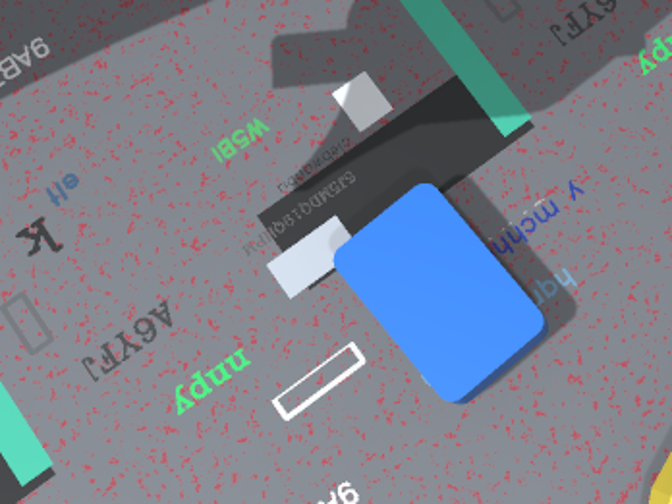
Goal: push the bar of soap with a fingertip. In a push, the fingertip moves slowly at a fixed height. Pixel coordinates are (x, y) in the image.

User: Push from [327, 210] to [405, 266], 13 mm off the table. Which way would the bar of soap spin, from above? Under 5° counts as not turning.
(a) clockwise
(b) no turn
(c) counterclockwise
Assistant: b
